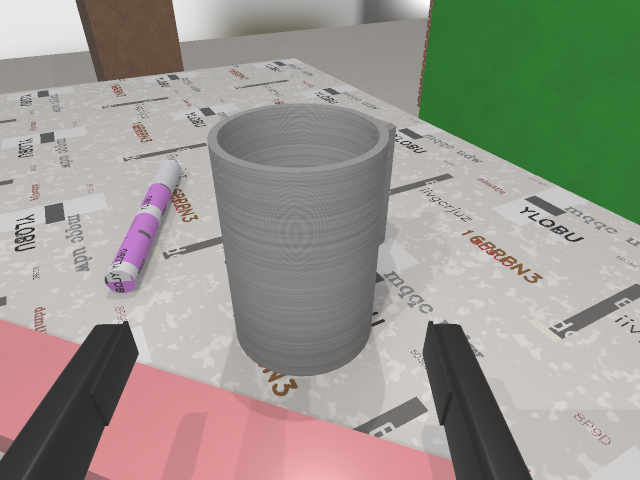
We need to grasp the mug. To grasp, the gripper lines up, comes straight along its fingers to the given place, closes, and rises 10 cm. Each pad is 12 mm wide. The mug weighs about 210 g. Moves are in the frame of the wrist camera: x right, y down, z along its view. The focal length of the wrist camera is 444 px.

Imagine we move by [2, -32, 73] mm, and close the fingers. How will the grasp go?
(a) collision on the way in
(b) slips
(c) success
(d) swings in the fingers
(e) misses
c

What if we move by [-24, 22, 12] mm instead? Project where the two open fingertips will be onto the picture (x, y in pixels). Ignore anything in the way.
[68, 406] and [331, 406]

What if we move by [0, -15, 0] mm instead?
[132, 279] and [423, 279]

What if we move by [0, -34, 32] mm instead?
[174, 210] and [402, 210]

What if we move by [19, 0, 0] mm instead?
[209, 337] and [500, 337]
